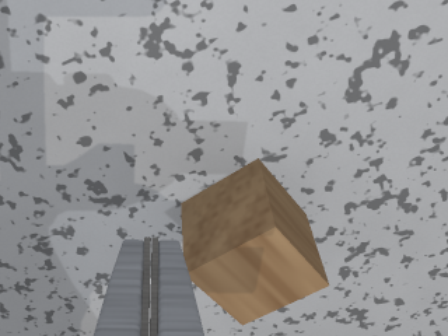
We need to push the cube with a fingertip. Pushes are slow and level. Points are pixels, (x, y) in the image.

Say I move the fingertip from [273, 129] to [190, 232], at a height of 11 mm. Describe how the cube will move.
It slides, and turns counterclockwise by about 50° (seen from above).
